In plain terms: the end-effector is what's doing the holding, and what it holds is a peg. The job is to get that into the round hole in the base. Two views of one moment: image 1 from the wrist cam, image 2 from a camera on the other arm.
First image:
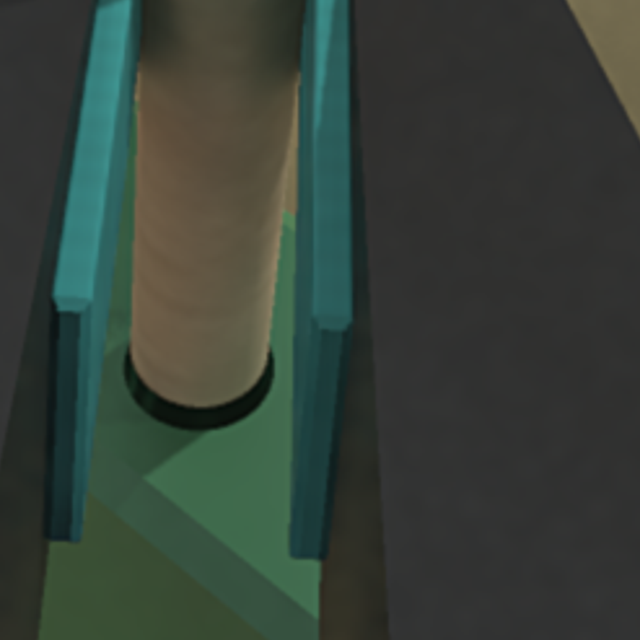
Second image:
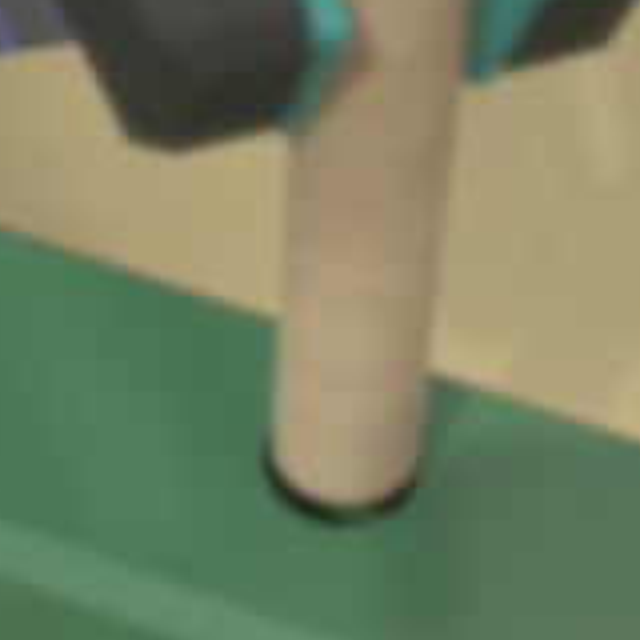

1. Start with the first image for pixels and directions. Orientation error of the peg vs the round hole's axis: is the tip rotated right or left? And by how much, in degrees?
Left, 2°

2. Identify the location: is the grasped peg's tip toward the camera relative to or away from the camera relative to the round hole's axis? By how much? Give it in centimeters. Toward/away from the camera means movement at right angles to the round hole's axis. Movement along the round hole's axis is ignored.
Away, 0.02 cm

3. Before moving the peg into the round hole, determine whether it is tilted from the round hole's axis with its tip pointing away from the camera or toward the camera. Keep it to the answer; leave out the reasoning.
Away

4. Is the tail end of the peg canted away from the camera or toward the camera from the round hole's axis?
Toward
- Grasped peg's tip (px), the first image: [199, 347]
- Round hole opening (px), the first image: [199, 367]
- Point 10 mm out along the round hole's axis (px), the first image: [199, 268]
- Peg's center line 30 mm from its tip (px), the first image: [221, 33]
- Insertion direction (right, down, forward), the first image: [0.02, 0.59, 0.81]
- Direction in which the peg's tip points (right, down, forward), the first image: [-0.02, 0.54, 0.84]
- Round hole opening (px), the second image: [341, 461]
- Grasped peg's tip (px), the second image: [346, 444]
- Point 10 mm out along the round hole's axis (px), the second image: [361, 350]
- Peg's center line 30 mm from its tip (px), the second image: [380, 41]
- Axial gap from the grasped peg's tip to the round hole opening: 0.19 cm
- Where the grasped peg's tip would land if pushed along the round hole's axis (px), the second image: [342, 464]
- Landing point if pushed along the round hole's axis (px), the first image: [199, 364]

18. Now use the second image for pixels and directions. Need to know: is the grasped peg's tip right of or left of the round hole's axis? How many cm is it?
Right, 0.01 cm
